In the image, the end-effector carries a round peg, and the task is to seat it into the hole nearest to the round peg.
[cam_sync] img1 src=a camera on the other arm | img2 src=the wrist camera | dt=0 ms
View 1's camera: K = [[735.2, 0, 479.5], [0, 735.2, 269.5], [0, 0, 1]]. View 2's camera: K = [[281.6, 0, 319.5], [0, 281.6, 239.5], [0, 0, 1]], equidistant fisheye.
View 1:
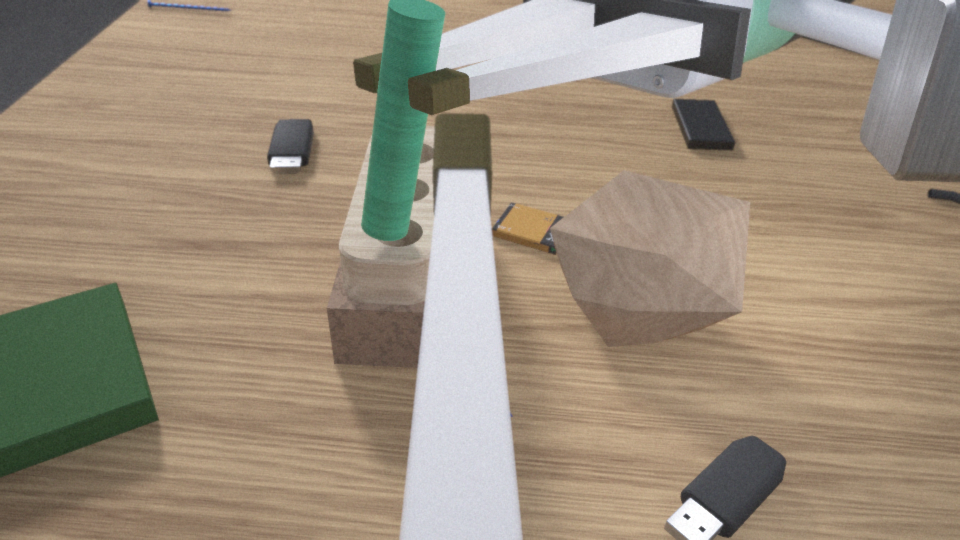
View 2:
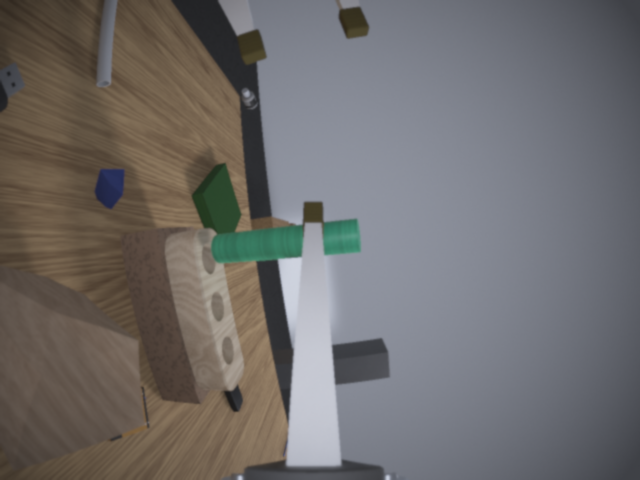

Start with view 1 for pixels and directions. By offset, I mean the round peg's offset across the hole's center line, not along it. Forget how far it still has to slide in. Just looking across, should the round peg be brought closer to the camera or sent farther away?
farther away

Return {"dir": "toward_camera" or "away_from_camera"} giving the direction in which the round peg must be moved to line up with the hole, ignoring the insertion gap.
{"dir": "away_from_camera"}

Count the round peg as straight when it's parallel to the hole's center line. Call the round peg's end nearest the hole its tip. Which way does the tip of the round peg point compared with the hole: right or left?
Left

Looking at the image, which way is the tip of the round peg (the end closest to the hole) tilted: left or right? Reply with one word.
left
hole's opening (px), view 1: (398, 232)
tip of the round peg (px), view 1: (384, 226)
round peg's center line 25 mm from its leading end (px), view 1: (394, 162)
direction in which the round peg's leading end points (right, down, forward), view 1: [-0.20, 0.77, 0.61]
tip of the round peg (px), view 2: (219, 248)
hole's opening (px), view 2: (208, 258)
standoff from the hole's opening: 5.2 mm
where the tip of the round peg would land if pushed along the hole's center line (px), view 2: (210, 250)
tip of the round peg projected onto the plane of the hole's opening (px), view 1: (385, 239)

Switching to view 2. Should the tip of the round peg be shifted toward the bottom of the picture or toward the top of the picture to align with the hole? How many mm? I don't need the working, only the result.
4.5 mm down

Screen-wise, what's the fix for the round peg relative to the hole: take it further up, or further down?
Take it further down on the screen.
